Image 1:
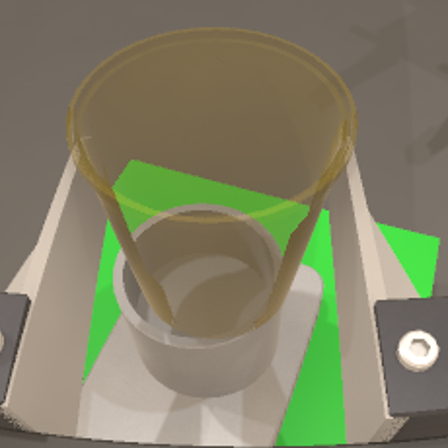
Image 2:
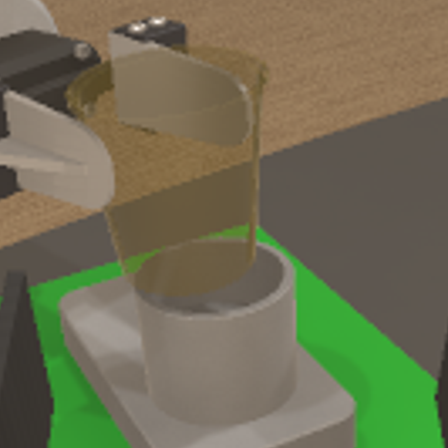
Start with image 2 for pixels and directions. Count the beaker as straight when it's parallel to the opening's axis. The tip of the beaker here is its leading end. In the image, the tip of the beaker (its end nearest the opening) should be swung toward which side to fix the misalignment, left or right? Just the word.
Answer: left
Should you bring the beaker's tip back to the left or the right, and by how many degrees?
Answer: The left, 2°
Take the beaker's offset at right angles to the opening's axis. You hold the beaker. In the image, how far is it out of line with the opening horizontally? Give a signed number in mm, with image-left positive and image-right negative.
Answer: +6.7 mm
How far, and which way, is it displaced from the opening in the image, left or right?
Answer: 6.7 mm left
